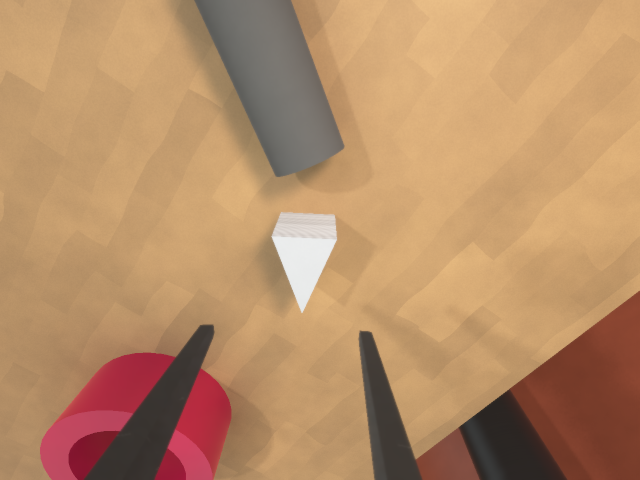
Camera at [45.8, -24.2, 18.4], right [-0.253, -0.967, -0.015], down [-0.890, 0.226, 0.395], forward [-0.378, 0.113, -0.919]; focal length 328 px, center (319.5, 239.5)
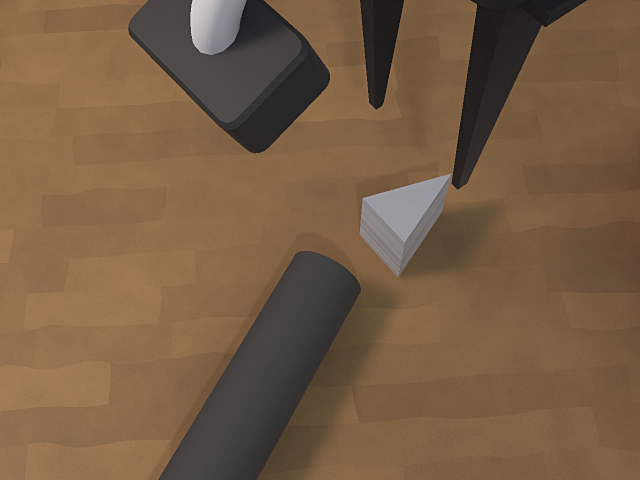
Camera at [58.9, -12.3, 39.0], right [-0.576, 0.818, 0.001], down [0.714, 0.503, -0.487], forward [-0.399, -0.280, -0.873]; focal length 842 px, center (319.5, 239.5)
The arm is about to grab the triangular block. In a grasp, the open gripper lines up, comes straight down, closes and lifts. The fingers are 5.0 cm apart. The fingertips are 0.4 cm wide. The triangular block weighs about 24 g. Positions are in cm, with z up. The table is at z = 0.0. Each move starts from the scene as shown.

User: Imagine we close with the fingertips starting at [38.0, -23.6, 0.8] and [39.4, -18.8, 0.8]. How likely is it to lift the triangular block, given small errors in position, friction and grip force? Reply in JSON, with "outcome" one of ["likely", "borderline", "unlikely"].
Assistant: {"outcome": "likely"}

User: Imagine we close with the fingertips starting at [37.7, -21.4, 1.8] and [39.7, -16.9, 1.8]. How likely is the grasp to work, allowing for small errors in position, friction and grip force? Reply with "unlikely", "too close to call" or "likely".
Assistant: unlikely

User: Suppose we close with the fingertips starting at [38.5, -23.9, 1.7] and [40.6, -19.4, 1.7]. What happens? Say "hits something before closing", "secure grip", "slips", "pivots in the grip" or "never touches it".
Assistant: secure grip

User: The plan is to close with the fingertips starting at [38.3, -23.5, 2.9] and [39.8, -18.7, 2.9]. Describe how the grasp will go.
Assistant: It's held firmly, and lifts cleanly.

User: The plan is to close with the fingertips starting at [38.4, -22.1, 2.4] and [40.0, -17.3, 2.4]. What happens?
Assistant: A finger hits the triangular block on the way in.

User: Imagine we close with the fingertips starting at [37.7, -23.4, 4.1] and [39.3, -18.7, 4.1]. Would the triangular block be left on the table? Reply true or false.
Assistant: true

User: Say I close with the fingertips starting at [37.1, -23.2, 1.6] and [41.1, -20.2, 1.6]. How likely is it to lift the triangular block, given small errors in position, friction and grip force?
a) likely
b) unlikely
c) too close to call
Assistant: c
